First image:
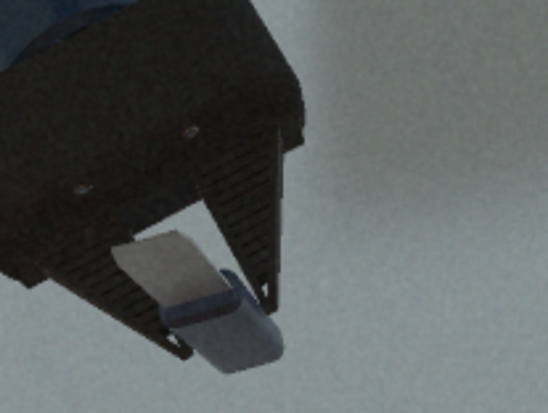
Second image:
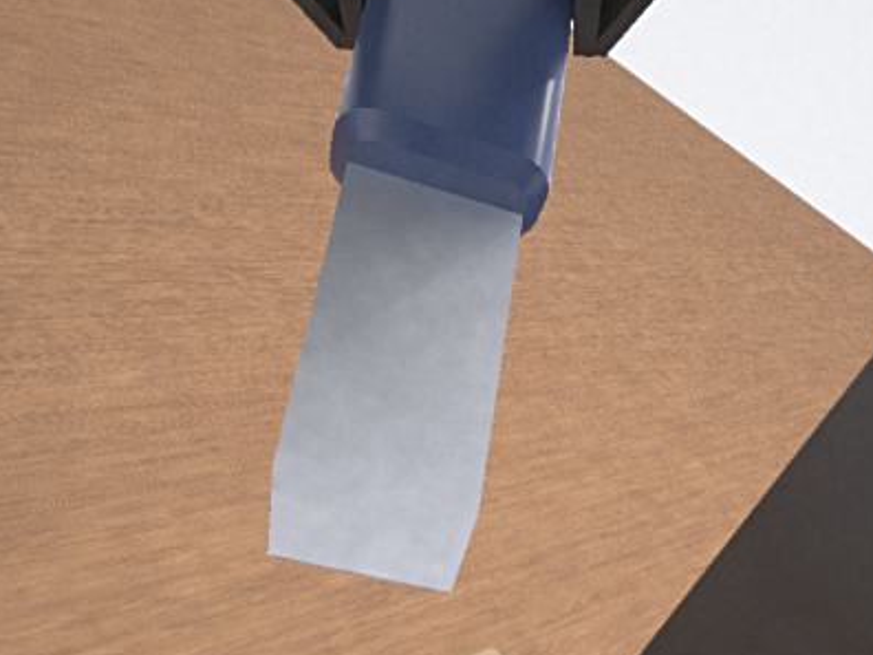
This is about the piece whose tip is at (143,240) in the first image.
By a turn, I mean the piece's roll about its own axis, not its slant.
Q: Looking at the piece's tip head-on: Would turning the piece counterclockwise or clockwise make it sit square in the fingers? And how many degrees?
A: counterclockwise, 16 deg
